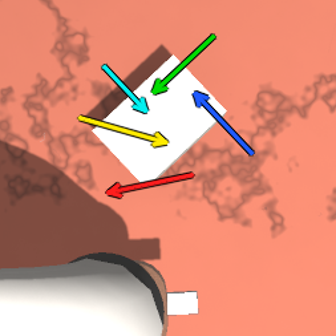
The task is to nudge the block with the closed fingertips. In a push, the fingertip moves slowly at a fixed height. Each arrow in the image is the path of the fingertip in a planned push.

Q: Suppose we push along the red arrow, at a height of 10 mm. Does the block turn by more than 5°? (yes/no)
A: yes
